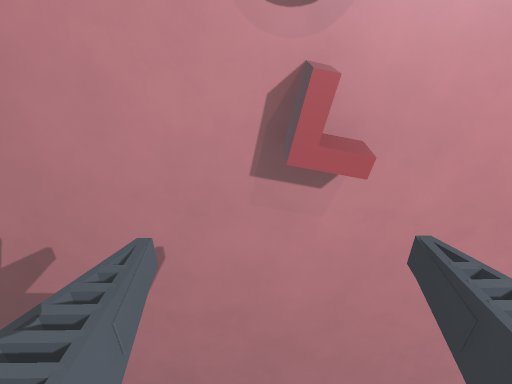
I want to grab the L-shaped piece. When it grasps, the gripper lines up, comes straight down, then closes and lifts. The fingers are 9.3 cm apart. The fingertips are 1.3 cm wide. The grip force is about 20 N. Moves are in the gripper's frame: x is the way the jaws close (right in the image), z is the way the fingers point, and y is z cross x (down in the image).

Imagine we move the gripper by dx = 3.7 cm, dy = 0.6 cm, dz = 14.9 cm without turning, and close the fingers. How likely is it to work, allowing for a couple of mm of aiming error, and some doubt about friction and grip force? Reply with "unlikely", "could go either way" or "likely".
likely

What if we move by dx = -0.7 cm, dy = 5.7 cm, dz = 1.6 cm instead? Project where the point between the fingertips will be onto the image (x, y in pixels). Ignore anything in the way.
(261, 318)

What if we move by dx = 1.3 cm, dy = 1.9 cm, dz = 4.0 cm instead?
(300, 226)
